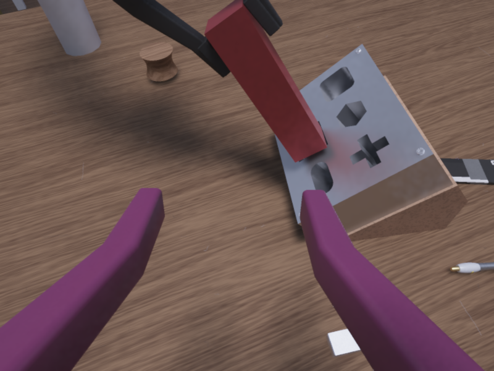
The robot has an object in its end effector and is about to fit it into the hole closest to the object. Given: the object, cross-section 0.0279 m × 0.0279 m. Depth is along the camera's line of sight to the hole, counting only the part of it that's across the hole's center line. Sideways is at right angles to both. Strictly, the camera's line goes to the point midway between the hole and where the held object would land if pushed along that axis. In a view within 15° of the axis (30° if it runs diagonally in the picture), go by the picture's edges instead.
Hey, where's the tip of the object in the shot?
[308, 144]

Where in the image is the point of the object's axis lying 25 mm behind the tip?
[294, 123]

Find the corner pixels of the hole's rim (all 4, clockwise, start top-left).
[292, 138], [318, 120], [328, 144], [299, 162]

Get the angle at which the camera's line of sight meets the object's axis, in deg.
54

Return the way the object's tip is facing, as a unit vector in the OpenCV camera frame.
[0.55, 0.62, 0.56]

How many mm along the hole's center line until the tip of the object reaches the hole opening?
6.2 mm

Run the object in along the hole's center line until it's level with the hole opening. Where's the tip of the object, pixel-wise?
[312, 148]

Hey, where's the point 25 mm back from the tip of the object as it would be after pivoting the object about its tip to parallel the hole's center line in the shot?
[291, 129]

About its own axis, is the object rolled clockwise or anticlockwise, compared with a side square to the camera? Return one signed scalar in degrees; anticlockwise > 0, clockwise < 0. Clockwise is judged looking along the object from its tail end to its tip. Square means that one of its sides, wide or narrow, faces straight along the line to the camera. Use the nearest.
-11

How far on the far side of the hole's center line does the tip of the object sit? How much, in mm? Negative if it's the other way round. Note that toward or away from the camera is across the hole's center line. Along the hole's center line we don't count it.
-8.5

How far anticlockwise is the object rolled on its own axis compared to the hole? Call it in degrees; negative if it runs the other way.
0

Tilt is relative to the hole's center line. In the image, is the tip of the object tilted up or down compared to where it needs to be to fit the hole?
down
